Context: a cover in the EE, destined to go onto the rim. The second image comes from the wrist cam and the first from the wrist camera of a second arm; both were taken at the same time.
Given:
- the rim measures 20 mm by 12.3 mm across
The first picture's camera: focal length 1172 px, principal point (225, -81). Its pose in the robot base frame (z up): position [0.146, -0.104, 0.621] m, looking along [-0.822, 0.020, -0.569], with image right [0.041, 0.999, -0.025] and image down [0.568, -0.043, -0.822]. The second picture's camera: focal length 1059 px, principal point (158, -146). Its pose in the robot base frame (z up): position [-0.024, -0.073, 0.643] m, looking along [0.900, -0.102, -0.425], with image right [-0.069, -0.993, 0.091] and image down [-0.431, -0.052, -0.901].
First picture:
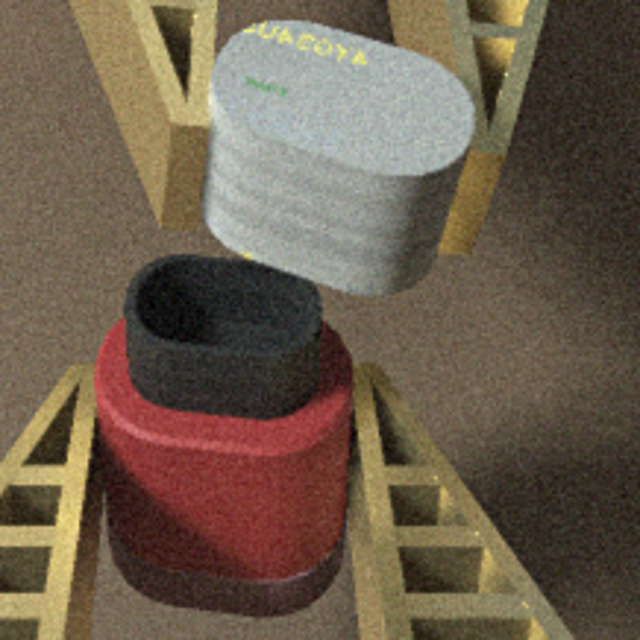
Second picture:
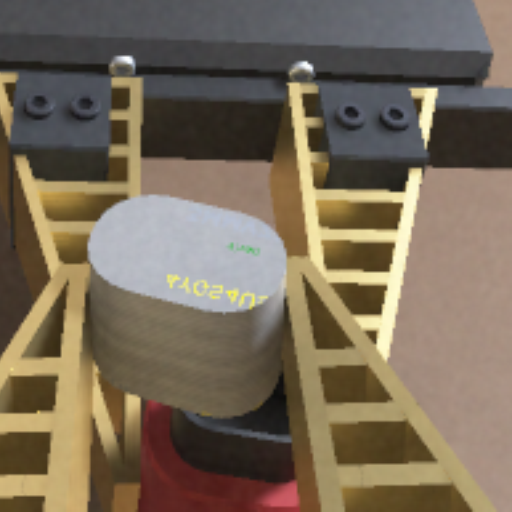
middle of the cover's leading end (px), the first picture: (319, 213)
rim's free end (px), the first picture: (222, 303)
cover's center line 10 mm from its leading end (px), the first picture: (332, 143)
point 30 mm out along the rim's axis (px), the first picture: (218, 64)
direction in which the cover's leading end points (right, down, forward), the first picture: [-0.07, 0.80, 0.59]
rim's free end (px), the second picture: (250, 391)
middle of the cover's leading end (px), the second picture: (186, 353)
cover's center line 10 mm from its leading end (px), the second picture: (186, 292)
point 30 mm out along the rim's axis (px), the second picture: (282, 235)
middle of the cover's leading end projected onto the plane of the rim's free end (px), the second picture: (178, 402)
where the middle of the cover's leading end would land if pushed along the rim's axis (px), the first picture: (316, 288)

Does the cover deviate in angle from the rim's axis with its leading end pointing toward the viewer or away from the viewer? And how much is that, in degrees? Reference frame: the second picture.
6° toward

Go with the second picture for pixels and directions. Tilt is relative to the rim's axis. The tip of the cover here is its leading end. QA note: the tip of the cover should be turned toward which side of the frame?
Left

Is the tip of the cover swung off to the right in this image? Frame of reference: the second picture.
Yes.

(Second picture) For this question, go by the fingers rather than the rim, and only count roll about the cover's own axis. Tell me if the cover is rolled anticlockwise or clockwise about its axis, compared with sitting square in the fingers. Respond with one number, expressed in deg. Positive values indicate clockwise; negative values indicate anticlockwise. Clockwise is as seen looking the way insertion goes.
19

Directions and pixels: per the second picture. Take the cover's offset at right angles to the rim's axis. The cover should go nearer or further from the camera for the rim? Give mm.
Further, 4.0 mm.

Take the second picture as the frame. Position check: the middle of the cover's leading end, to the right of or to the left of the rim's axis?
left

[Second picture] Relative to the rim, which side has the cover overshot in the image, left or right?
Left

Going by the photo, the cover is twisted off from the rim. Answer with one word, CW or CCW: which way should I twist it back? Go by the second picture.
CCW
